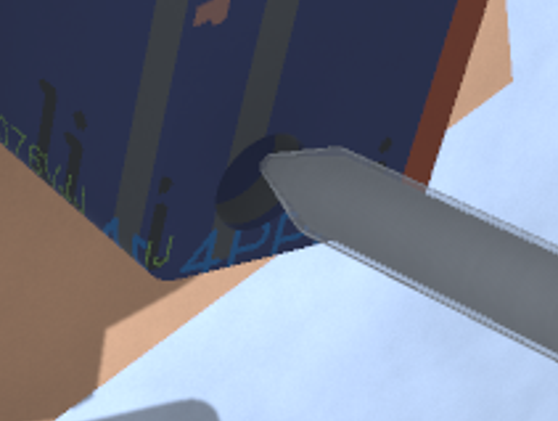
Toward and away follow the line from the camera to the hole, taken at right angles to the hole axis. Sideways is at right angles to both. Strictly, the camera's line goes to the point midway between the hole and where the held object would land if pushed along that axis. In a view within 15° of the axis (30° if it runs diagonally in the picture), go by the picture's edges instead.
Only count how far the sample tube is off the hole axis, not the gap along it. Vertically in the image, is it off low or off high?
High
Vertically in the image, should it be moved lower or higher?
Lower
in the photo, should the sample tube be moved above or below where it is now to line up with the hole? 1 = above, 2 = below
2
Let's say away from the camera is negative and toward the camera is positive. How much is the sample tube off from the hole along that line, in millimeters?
+4 mm
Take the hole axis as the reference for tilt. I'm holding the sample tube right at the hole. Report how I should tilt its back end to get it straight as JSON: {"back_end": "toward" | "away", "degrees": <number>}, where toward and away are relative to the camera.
{"back_end": "away", "degrees": 8}
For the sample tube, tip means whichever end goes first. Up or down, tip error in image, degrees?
Down 9°
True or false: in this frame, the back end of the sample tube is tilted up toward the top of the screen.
True
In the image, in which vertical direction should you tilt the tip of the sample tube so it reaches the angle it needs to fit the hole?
Up
